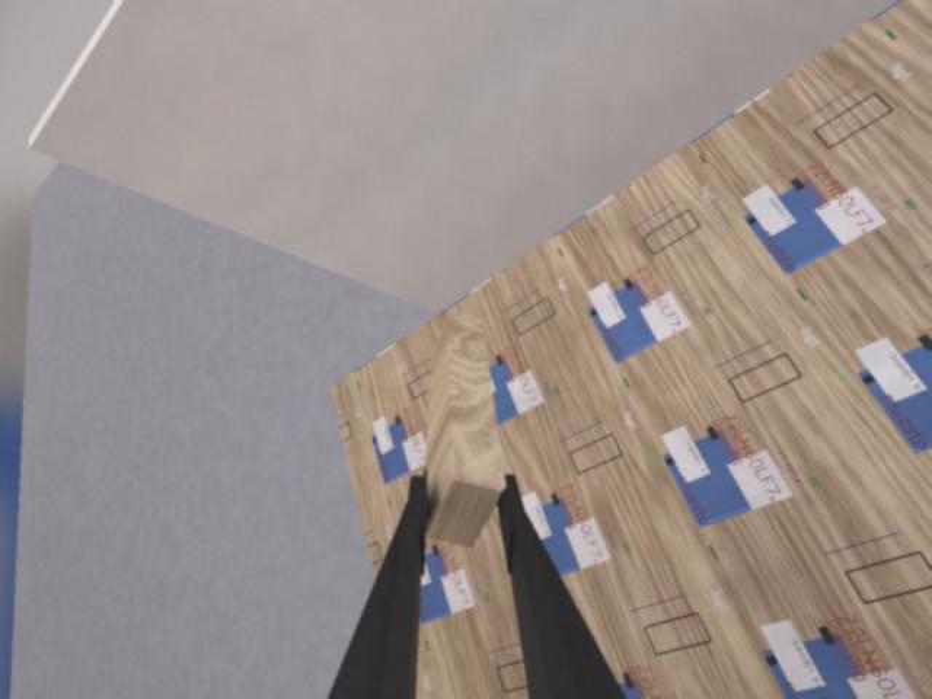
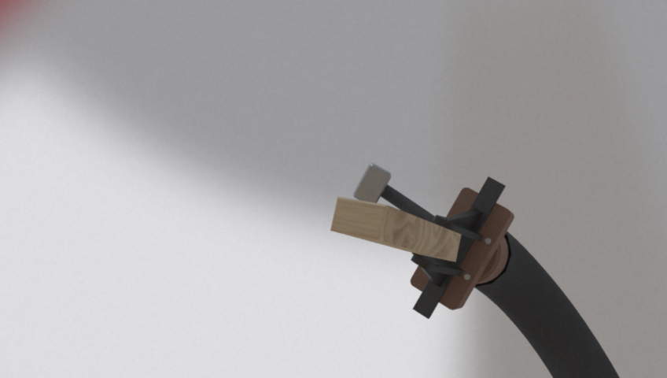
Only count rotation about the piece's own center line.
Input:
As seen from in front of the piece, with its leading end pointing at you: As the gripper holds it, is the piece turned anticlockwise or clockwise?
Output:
anticlockwise
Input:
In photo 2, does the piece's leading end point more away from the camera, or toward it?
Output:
toward
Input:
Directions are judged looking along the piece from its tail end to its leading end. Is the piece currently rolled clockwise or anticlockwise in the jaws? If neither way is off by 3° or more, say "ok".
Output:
clockwise
